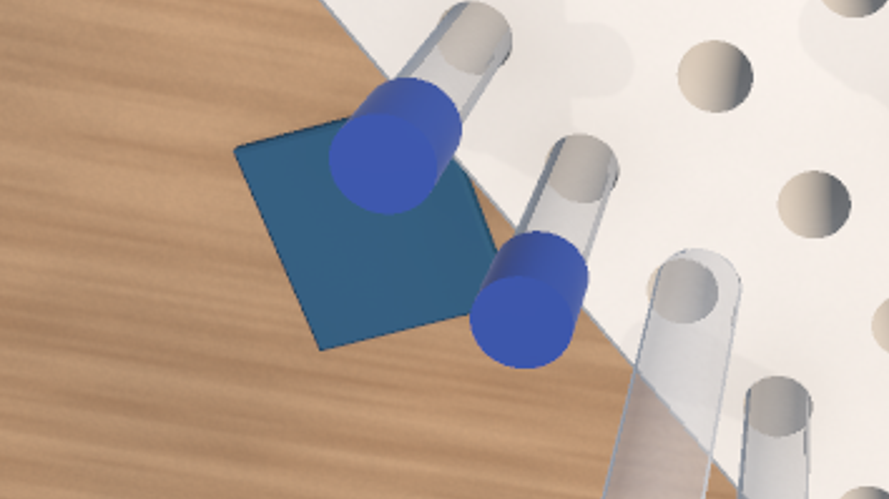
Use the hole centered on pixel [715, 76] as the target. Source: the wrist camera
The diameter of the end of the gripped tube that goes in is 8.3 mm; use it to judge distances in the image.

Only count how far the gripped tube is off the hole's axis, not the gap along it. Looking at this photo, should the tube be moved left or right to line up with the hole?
It should be moved left.
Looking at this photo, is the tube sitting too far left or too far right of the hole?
It's sitting too far right.
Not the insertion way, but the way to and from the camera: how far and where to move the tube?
7.5 mm closer to the camera
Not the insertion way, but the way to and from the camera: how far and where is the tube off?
7.5 mm too far from the camera
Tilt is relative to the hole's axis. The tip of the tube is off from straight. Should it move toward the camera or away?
away
